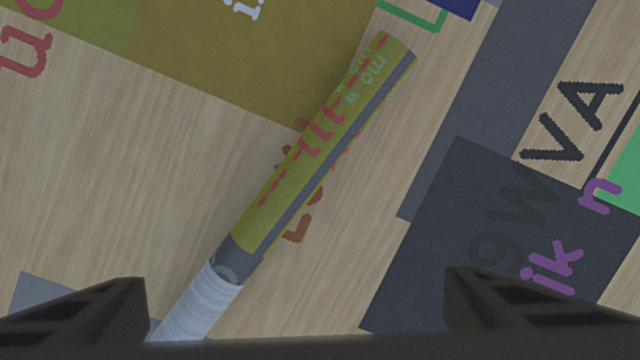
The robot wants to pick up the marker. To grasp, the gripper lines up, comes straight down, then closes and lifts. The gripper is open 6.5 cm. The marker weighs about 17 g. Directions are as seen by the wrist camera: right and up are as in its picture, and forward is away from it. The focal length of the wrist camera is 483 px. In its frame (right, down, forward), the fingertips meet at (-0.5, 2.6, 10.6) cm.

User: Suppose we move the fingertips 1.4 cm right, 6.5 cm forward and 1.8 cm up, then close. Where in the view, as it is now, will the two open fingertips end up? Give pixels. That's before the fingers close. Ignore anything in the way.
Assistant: (252, 205) and (435, 199)

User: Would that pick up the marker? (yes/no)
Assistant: no

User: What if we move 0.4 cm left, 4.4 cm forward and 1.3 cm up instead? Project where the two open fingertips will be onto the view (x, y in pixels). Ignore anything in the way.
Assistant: (185, 224) and (394, 217)
